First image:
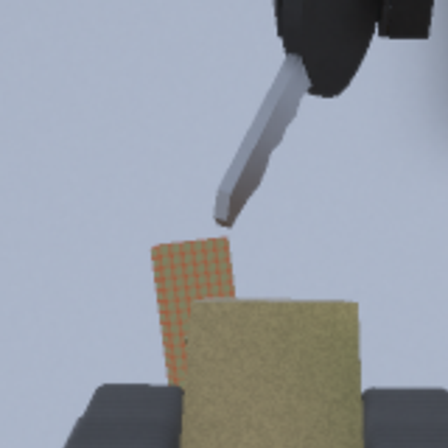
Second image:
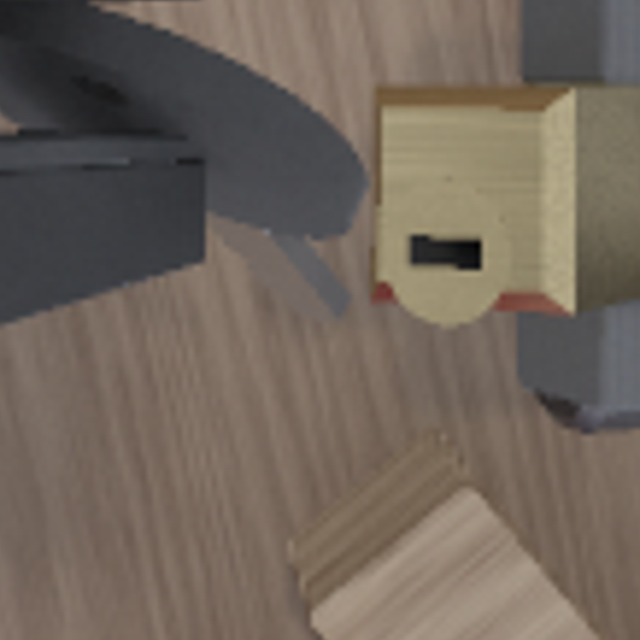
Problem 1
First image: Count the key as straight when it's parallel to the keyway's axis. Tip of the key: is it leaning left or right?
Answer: Left.

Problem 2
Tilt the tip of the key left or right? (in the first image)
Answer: Right

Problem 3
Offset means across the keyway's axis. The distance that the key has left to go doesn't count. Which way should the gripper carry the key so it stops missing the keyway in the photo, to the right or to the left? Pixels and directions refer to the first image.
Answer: It should carry it to the right.

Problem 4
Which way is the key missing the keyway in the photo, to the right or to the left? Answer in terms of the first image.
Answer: It's missing it to the left.

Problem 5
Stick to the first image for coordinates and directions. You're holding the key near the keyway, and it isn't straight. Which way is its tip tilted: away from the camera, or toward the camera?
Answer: away
